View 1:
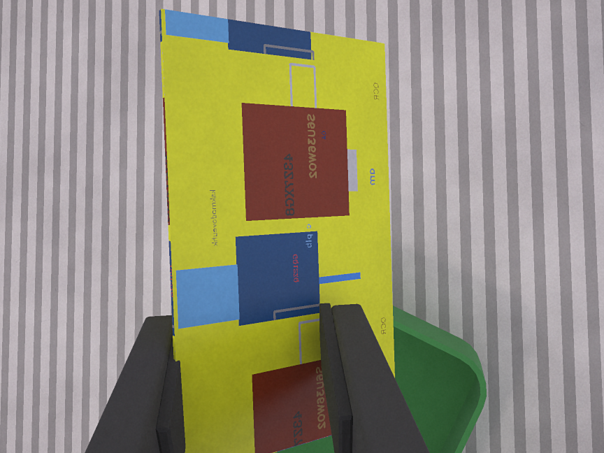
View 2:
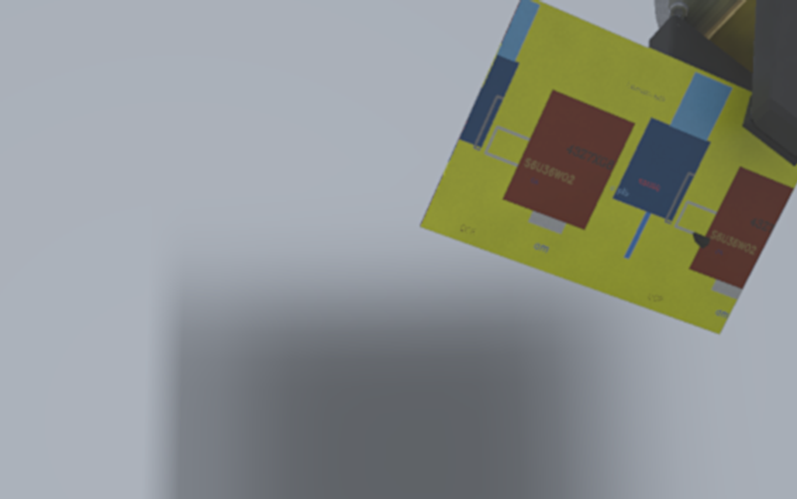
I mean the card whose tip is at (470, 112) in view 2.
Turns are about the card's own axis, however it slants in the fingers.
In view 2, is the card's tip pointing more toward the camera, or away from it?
toward

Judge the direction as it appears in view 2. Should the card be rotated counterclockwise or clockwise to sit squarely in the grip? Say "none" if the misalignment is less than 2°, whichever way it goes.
clockwise

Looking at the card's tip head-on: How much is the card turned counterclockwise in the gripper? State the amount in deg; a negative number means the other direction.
32
